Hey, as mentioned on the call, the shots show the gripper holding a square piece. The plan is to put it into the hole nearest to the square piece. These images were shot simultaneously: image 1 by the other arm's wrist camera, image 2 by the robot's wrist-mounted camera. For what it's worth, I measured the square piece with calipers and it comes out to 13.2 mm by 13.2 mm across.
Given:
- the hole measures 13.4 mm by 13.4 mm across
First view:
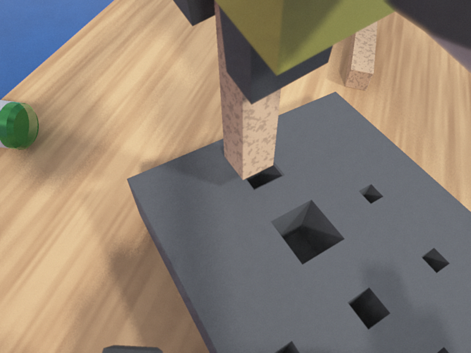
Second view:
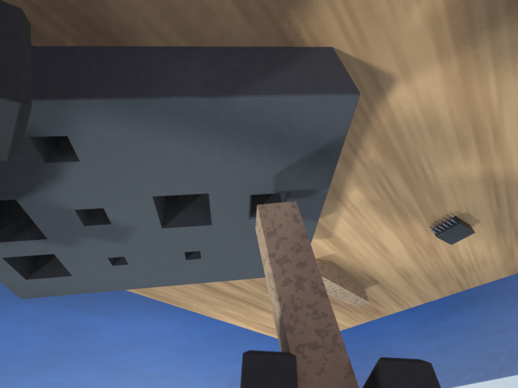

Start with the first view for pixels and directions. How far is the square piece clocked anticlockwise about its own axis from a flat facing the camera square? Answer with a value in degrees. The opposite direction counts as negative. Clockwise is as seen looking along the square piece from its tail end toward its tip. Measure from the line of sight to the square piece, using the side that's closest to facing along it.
33
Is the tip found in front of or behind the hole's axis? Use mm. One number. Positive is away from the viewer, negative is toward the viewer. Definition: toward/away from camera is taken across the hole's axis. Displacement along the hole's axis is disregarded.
-2.9
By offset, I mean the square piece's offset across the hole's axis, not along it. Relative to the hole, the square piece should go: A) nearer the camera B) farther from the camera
B
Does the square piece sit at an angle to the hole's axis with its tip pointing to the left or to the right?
right
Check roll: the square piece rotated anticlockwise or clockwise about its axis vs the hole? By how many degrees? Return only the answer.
0 deg
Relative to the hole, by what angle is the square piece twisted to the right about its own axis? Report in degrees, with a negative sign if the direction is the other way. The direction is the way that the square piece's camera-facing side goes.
0
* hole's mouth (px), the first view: (259, 169)
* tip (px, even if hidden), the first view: (248, 161)
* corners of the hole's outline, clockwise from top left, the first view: (236, 164), (263, 151), (282, 174), (254, 188)
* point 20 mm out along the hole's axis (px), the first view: (264, 135)
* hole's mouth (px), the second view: (268, 206)
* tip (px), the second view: (274, 214)
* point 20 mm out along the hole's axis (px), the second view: (277, 253)
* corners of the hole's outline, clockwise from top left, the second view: (251, 196), (288, 194), (284, 216), (250, 218)
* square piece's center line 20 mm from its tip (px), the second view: (288, 265)
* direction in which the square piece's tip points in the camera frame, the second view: [-0.17, -0.72, 0.67]
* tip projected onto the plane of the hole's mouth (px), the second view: (271, 197)
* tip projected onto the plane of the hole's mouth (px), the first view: (247, 173)
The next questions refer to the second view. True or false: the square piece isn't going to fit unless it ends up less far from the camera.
False
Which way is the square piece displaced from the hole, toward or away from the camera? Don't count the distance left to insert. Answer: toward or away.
toward
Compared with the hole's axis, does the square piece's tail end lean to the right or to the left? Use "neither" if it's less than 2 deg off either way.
right
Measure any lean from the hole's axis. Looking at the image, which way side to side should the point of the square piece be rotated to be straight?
Right
